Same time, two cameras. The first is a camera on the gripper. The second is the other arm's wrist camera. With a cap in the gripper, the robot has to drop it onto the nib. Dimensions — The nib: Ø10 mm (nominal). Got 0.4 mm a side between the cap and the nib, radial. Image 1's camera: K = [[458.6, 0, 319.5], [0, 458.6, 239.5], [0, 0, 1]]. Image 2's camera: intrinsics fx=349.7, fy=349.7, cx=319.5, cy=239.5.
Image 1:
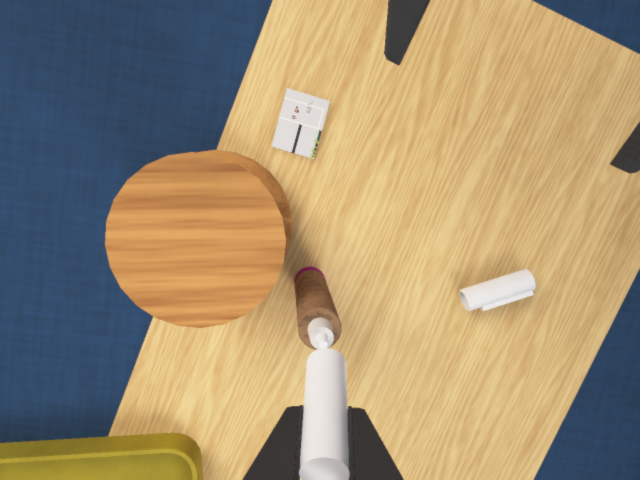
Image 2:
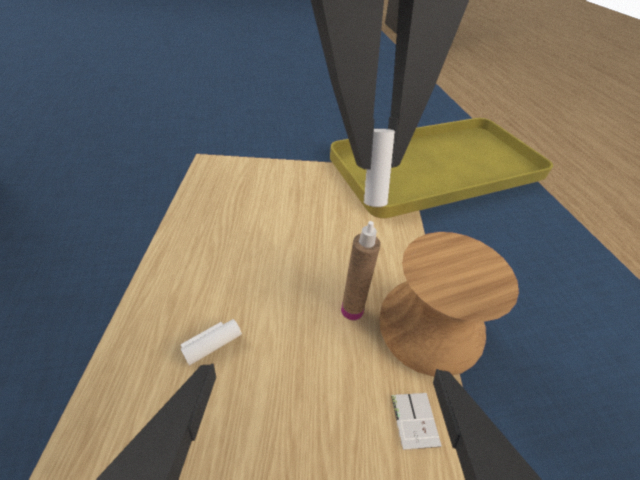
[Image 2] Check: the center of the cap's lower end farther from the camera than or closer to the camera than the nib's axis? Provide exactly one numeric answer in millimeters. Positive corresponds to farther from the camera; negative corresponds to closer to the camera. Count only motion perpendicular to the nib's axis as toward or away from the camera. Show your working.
Image 2: leading end at (375, 203), nib at (371, 222)
Image 1: leading end at (326, 362), nib at (323, 344)
Let g be the gap along the axis, d the offset away from image 2's camera, and s the offset to the right in image 2
s ≈ 0.2 mm
In image 2 it looks 11.5 mm out along the axis: 0.74 g + 0.67 d = 11.5
In image 1 it looks -0.2 mm across the axis (right is positive): -0.72 d - 0.69 s = -0.2
Solving: g = 15.5 mm, d = 0.1 mm
Answer: +0.1

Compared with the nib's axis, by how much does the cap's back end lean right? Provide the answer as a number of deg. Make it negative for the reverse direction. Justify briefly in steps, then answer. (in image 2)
Leading end at (375, 203)
30 mm back along its center line: (380, 149)
If it were straight, that would be at (385, 157)
The difference has a component of 6.9 px left
At about 1.93 px/mm, that's 6.9 / 1.93 = 3.6 mm
Its back end leans asin(3.6 / 30) = 7° that way, so its leading end points right
Answer: -7

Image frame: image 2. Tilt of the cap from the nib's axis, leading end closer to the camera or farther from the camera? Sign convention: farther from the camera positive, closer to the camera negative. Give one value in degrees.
-20

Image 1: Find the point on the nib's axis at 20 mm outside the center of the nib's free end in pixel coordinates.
(328, 368)

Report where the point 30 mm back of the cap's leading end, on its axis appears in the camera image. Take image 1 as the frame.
(324, 440)

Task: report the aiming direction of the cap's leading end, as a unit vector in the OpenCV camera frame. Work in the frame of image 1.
[0.03, -0.49, 0.87]

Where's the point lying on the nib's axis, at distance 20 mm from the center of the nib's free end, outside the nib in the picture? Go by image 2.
(376, 196)

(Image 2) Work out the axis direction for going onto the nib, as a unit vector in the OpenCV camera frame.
[-0.05, 0.69, 0.72]

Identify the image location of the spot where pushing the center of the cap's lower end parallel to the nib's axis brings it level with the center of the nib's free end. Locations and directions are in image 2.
(371, 222)

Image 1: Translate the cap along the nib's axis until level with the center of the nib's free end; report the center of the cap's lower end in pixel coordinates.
(322, 345)

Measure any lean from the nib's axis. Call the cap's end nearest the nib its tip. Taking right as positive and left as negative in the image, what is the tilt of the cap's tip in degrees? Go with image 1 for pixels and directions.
9°

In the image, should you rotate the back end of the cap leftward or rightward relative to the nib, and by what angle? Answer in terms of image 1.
Rightward, 9°
